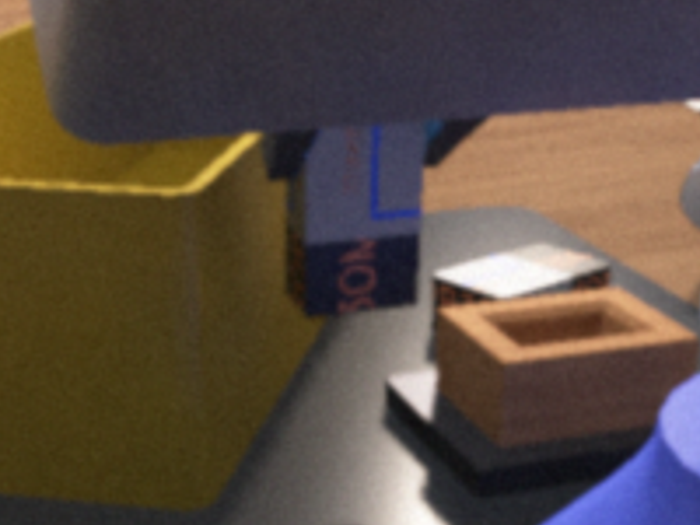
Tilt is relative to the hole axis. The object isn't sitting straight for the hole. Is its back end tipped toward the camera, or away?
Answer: Toward

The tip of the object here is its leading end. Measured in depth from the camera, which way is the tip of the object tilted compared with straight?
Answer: Away from the camera

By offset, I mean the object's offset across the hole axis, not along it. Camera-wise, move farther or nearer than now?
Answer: Farther

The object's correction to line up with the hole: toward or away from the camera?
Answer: Away

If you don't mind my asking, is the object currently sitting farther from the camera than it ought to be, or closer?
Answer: closer

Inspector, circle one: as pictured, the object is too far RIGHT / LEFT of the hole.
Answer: Left
